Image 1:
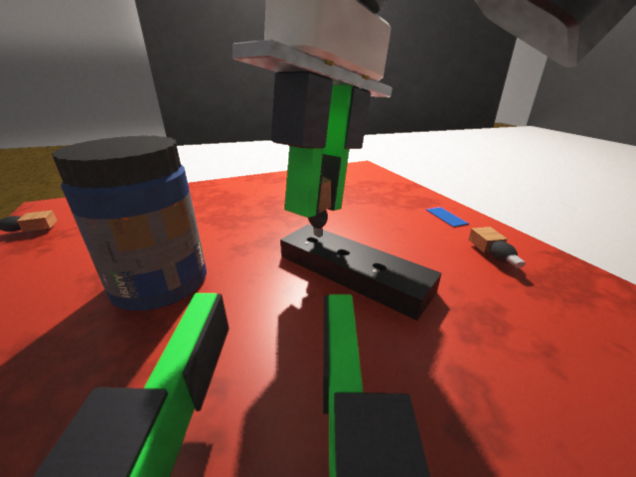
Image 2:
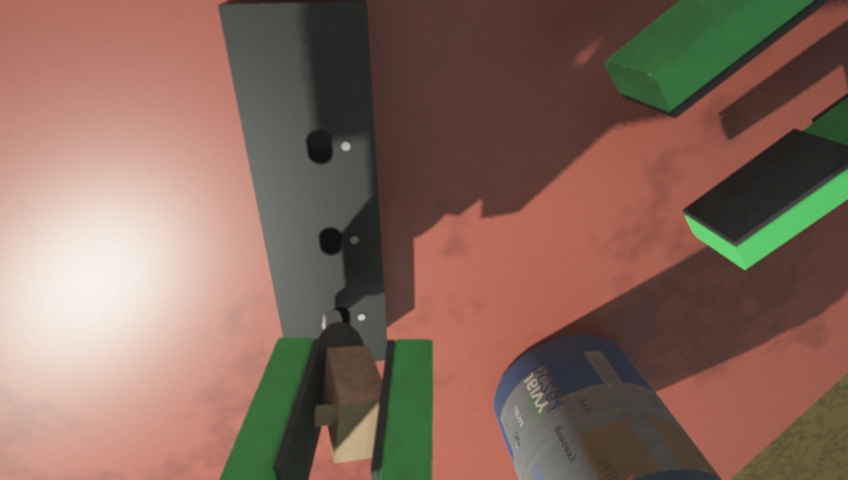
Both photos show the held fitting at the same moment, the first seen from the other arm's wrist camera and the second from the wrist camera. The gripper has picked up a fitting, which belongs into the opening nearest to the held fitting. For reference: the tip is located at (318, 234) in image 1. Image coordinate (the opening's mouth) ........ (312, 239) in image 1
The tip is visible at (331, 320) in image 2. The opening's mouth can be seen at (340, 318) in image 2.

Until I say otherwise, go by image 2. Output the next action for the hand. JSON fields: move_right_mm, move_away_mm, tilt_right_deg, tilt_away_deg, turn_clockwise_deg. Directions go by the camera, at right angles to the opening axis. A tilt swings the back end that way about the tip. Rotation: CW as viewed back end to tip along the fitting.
{"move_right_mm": 2.4, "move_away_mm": 3.0, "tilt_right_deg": -8, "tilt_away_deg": 5, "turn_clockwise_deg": -10}
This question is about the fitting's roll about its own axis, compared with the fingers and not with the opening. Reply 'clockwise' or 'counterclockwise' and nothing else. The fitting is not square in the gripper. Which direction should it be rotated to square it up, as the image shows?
counterclockwise
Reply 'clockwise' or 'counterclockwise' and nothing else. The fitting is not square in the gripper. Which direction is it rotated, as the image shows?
clockwise
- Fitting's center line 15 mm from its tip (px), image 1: (317, 215)
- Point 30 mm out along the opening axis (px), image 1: (311, 197)
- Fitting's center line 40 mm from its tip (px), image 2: (360, 429)
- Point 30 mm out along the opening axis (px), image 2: (343, 401)
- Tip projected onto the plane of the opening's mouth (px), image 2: (331, 310)
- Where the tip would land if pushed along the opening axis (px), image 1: (318, 240)
